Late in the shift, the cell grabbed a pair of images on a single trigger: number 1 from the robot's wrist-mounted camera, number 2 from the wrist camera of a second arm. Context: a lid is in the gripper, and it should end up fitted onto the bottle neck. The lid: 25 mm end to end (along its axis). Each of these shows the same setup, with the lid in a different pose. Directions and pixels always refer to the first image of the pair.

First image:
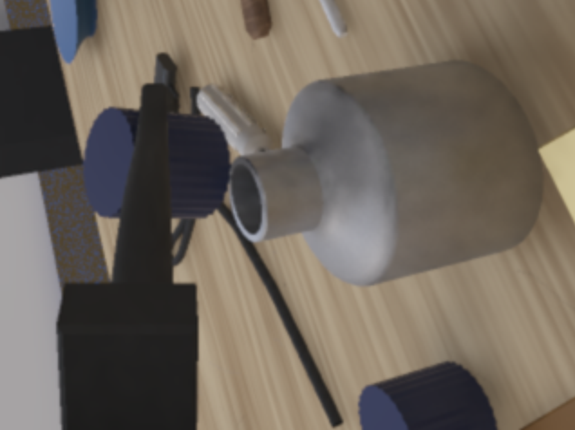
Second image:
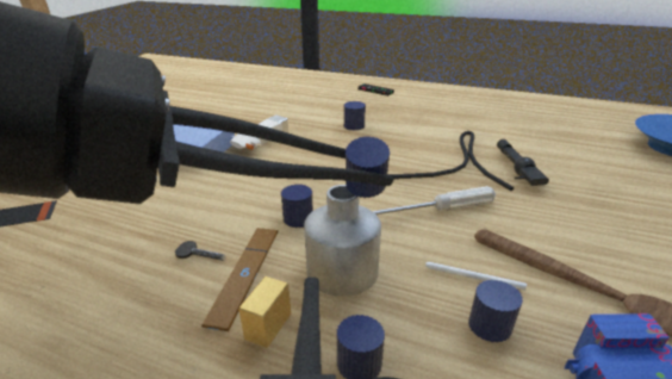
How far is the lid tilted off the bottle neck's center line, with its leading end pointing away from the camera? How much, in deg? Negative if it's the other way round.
15
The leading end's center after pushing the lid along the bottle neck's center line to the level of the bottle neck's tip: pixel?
(221, 162)

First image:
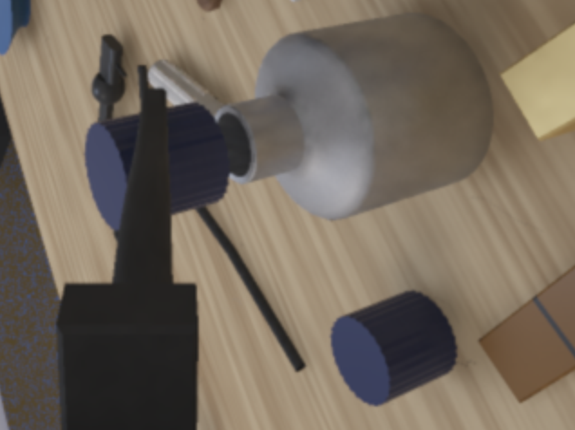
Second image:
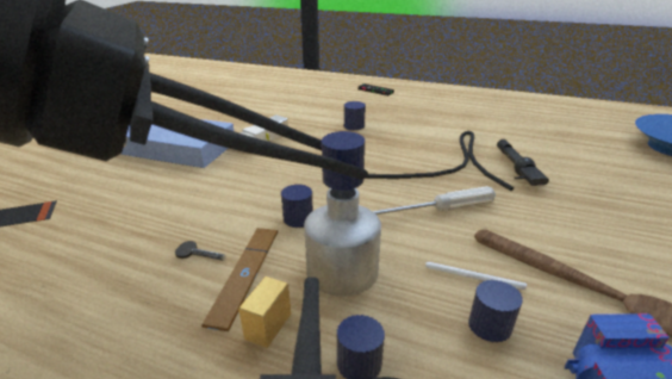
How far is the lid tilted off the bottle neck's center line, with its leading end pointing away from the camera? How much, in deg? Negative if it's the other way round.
0
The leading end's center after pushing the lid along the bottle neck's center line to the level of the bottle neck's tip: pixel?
(232, 144)

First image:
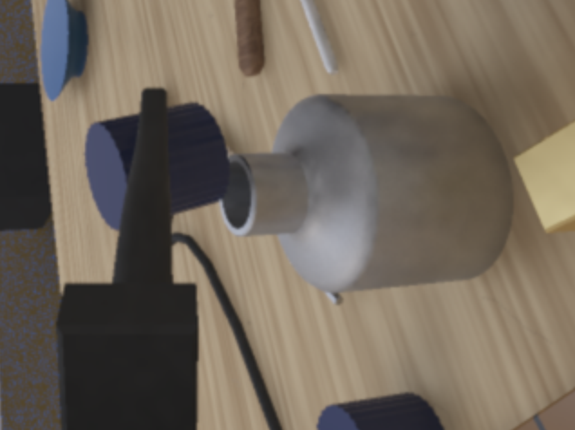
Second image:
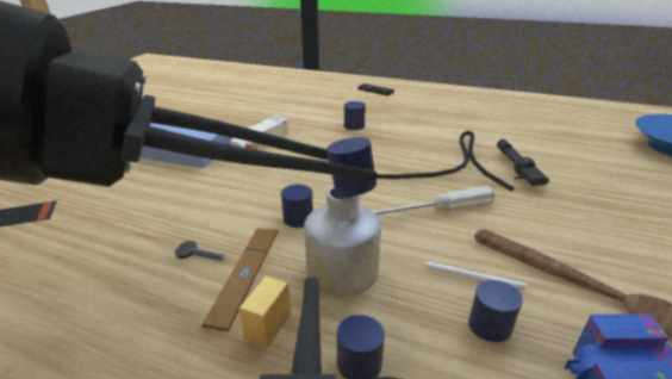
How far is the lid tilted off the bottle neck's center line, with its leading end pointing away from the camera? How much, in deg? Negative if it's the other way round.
3
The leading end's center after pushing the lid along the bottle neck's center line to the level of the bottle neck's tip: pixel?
(233, 151)

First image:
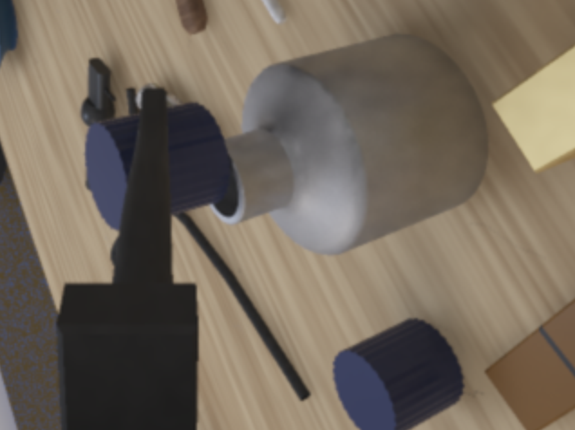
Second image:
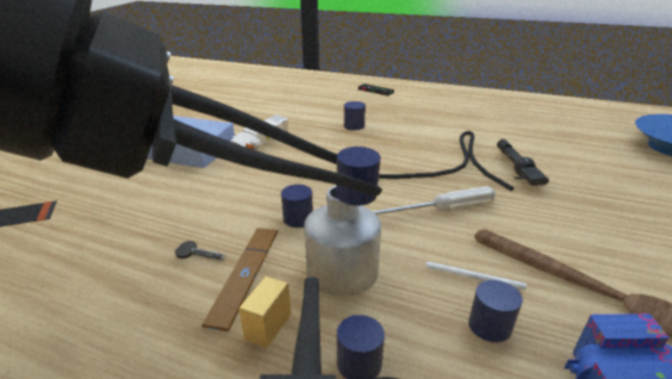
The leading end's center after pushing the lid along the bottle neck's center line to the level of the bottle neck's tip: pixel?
(204, 151)
